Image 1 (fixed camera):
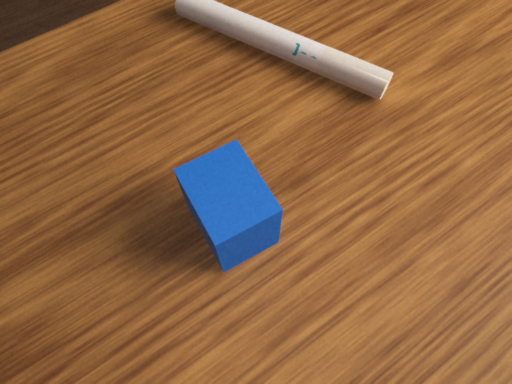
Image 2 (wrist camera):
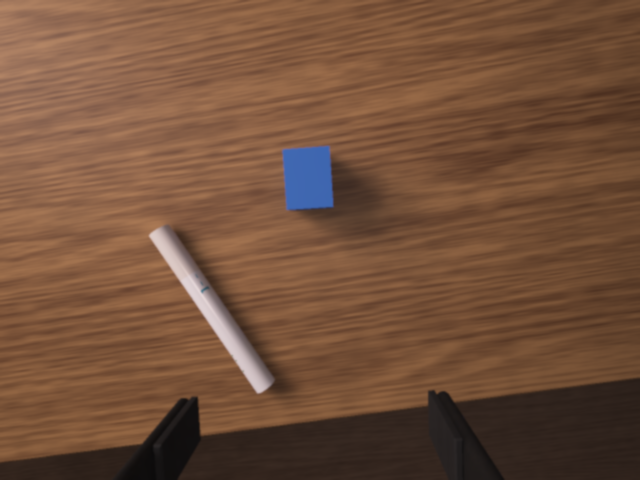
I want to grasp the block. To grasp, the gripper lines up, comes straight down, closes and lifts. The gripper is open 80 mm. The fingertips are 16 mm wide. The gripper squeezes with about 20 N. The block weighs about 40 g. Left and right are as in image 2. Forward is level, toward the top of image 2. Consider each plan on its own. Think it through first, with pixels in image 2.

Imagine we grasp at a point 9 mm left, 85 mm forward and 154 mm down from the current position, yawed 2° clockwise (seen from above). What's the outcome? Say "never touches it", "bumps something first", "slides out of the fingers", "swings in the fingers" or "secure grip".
Open fingertips: (258, 196) and (365, 195)
Their height above the table: -2 mm
Way in: a finger hits the table at (368, 184).
Answer: bumps something first

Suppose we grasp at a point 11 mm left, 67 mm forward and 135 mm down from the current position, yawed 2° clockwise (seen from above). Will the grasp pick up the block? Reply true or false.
Open fingertips: (251, 219) and (365, 219)
Their height above the table: 17 mm
Way in: clear.
The fingers overlap it by 22 mm from their tips.
They only catch its edge, so the first finger pushes it aside.
Answer: false

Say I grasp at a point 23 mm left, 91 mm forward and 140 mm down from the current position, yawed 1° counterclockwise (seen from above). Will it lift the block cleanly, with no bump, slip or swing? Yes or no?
Open fingertips: (235, 189) and (347, 182)
Their height above the table: 12 mm
Way in: clear.
The fingers overlap it by 27 mm from their tips.
Width at the pads: 29 mm
Once gripped, the pads press on it head-on.
Weight: about 40 g
Center of mass: (309, 181), 2 mm horizontally from the middle of where it's gripped
The pads can hold that.
Answer: Yes

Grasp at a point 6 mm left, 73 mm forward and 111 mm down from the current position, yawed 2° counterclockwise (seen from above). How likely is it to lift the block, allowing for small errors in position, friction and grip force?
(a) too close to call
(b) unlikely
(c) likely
Open fingertips: (249, 215) and (375, 205)
Their height above the table: 41 mm
Way in: clear.
Between the pads: nothing. They close 3 mm short of it.
Answer: b
